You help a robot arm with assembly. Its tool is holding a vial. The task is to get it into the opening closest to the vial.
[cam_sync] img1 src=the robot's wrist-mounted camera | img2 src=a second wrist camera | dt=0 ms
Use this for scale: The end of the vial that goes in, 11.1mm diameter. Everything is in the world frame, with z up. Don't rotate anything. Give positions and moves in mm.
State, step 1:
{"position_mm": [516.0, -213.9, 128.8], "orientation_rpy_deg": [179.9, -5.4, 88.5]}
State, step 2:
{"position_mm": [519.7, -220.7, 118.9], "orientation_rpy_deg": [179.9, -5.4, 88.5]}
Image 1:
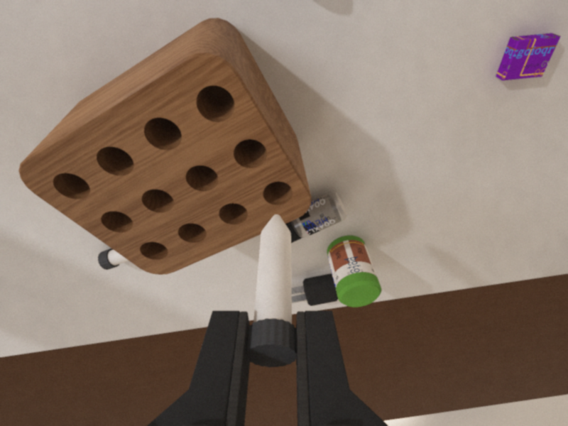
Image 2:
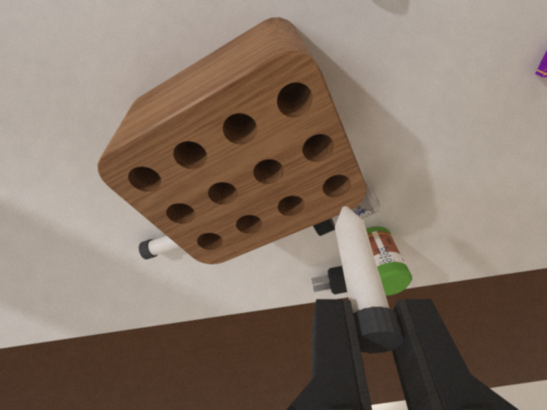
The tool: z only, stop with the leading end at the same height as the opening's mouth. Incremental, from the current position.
[0.0, 0.0, -20.0]
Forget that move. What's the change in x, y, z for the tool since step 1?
[3.7, -6.8, -9.9]
